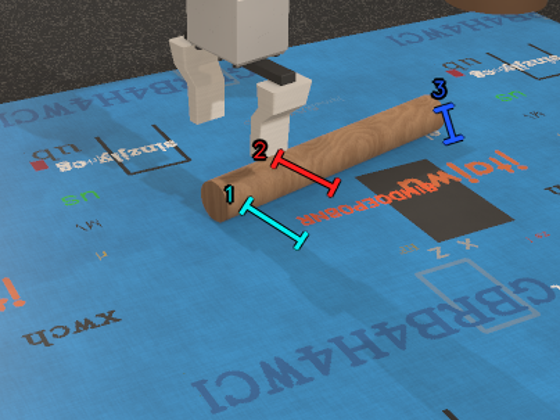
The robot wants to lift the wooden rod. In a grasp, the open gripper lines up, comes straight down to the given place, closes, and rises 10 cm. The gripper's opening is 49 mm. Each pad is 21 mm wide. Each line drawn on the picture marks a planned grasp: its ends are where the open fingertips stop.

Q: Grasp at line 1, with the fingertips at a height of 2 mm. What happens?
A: A finger hits the wooden rod on the way in.
